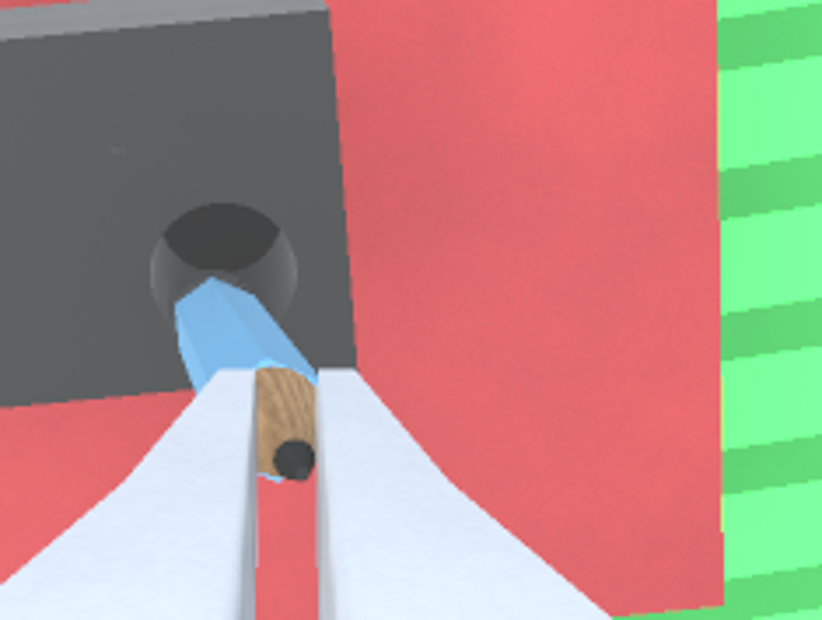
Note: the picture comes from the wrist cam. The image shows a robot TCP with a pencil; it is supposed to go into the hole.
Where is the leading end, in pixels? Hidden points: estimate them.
(211, 312)
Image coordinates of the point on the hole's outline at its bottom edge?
(224, 345)
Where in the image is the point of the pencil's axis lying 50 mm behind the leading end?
(251, 384)
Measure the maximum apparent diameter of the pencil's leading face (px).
72 px
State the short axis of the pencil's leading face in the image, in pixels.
71 px
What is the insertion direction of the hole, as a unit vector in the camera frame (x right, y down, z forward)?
[-0.05, -0.30, 0.95]
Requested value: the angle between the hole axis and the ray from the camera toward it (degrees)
13.7°
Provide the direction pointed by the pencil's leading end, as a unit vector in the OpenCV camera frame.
[-0.12, -0.18, 0.98]
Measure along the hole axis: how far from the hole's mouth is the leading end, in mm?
Hard to tell when looking along the axis: probably 1 to 24 mm. A side view would help.
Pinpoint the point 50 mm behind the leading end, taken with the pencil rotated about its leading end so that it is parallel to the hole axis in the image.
(213, 447)
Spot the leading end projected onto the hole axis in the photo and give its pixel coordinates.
(224, 290)
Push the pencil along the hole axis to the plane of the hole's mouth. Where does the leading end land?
(210, 296)
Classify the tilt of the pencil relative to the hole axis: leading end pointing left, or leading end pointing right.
left
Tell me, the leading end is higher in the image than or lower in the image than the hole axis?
lower
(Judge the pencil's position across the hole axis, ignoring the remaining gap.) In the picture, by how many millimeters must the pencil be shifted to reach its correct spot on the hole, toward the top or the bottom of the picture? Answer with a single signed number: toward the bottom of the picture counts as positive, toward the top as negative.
-2.7 mm
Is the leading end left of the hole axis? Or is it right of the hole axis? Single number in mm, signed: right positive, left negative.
-1.6
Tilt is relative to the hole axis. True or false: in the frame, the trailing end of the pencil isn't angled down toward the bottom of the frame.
True
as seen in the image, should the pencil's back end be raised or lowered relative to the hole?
it should be lowered.
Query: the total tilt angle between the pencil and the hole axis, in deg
8.2°
